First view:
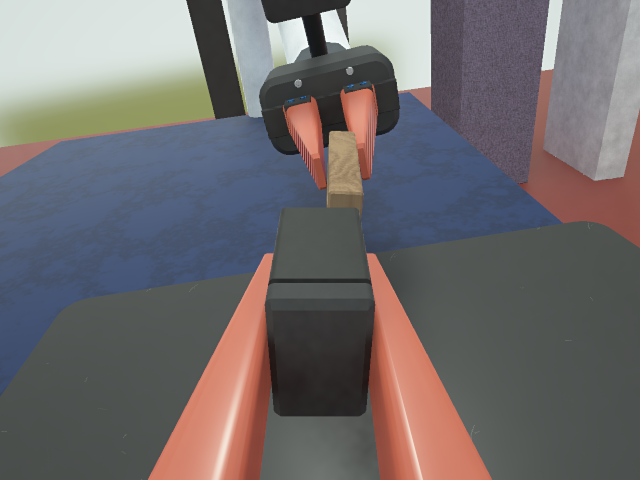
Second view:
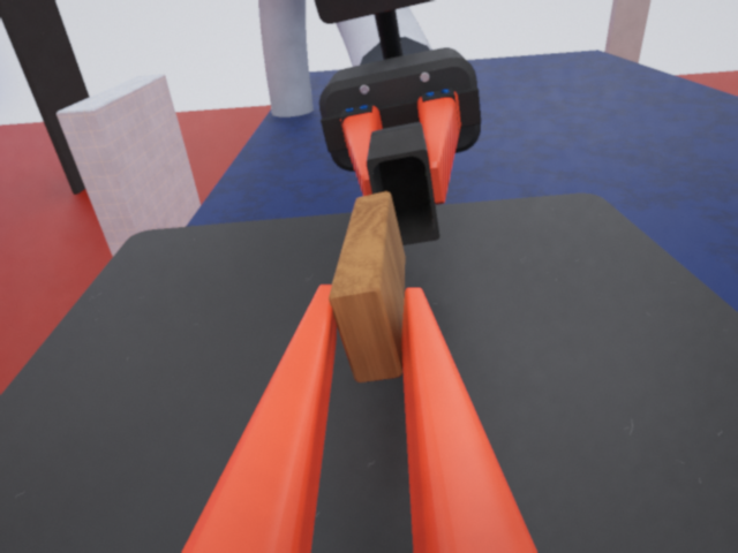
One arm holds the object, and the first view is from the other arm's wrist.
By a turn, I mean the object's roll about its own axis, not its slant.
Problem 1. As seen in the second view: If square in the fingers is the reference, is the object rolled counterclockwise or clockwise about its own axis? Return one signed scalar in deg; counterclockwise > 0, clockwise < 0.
15.2
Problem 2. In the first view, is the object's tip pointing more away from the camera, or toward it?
toward
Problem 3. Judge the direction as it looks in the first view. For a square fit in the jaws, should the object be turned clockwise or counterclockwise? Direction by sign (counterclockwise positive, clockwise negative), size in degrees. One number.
15.2
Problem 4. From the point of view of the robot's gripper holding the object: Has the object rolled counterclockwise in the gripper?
yes
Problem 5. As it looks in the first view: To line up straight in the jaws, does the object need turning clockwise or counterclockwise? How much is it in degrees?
counterclockwise, 15.2°
